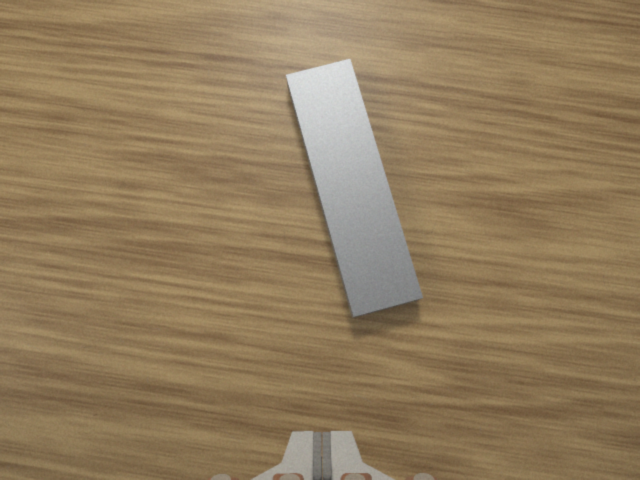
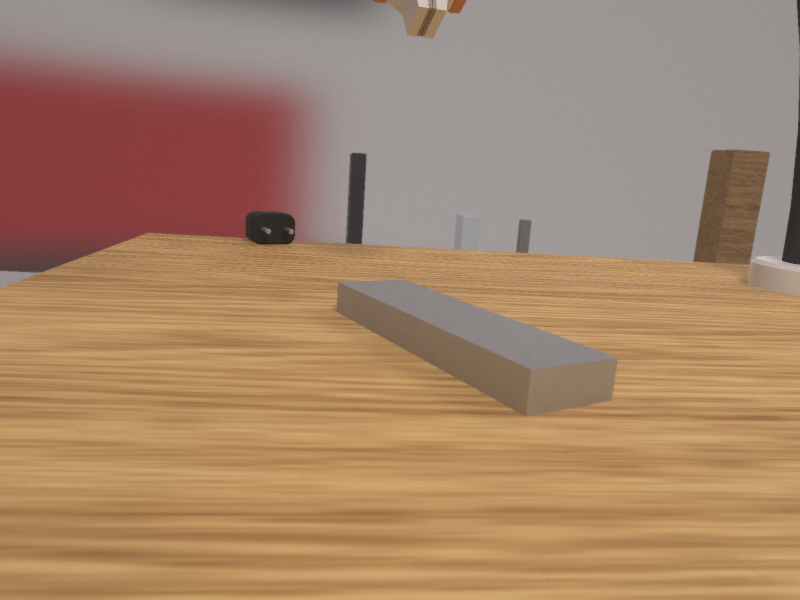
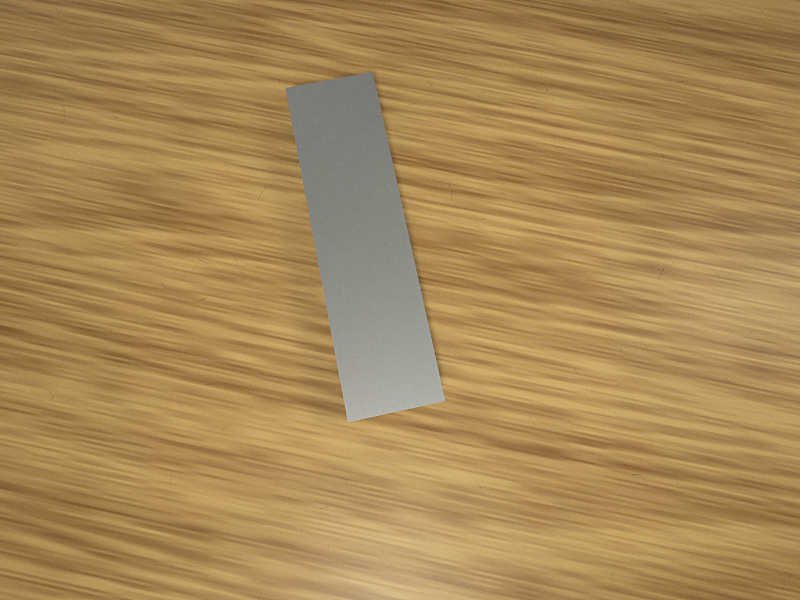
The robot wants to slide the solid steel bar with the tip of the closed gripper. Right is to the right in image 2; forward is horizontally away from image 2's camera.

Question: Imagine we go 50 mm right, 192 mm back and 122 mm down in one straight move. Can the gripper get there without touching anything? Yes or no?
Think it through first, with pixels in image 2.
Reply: Path of the gripper's tip: [426, 23] to [597, 339]
Height above the table: 148 mm to 26 mm
Nothing is in the way.
Answer: Yes
